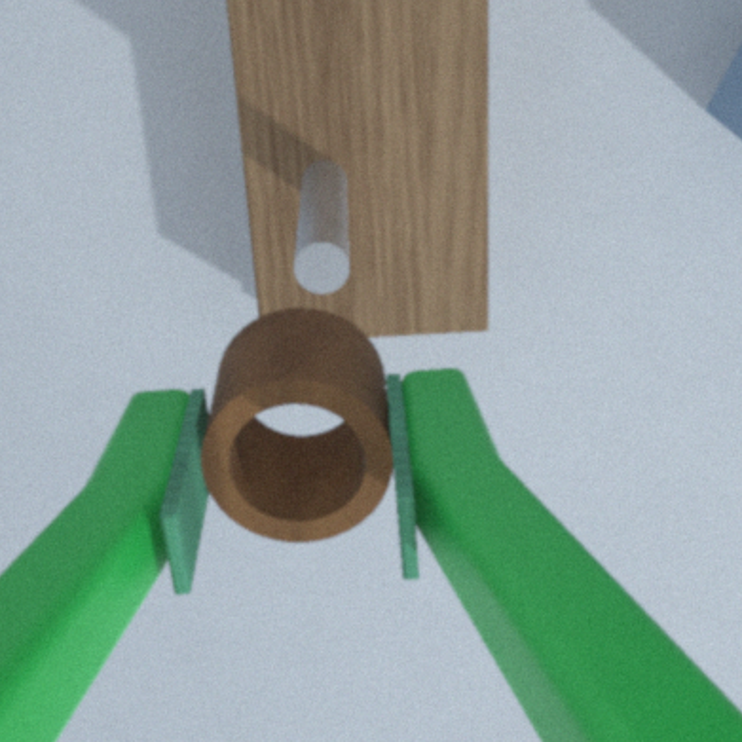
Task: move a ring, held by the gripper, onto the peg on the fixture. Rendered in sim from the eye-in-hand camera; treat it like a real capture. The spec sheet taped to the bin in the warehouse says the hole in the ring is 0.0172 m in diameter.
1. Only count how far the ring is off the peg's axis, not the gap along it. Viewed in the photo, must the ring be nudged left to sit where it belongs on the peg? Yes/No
No
